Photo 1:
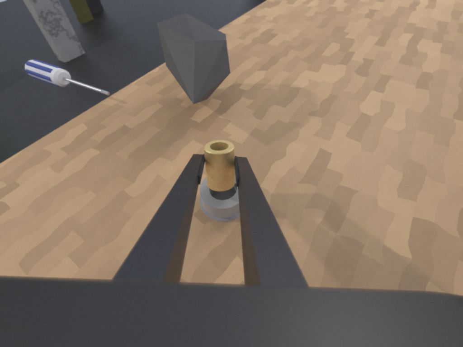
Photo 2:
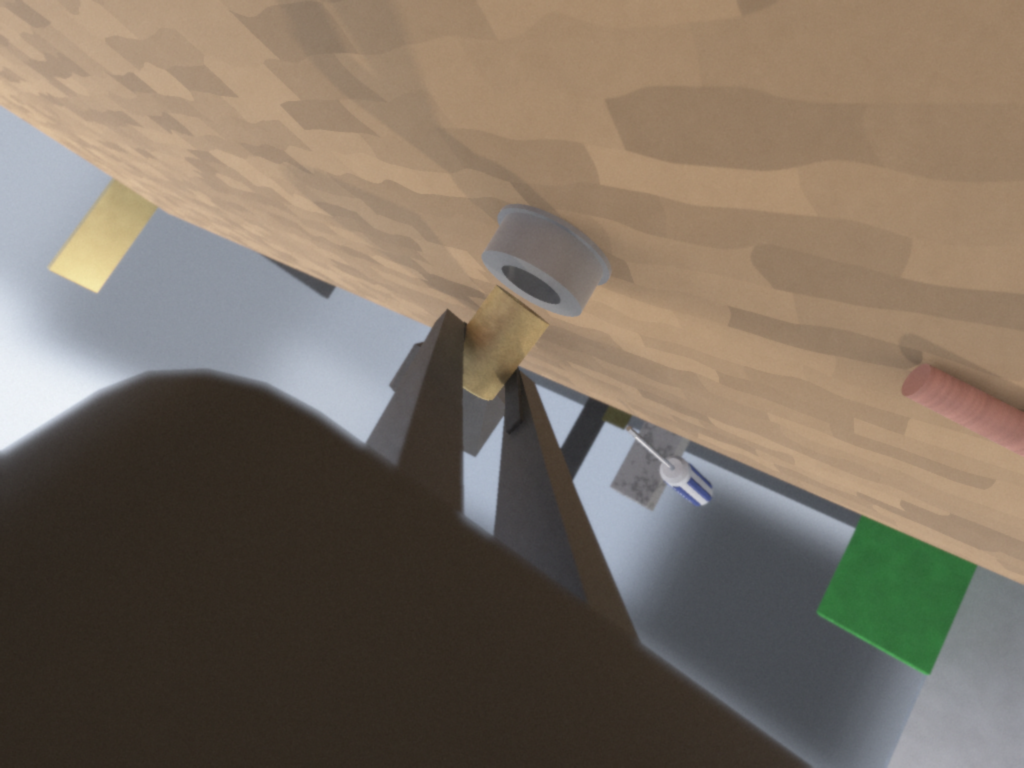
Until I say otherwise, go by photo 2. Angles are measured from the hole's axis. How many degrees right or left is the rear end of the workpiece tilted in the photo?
6° left.

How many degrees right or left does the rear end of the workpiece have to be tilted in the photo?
6° right.

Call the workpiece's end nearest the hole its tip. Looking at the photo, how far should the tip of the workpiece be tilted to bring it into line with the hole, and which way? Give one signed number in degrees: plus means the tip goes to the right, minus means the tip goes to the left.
-6°

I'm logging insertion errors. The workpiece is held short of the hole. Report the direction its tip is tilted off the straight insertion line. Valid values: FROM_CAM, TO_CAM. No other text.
TO_CAM

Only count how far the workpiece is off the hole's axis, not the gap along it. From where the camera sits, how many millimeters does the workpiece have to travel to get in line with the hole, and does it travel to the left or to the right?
1 mm, to the left
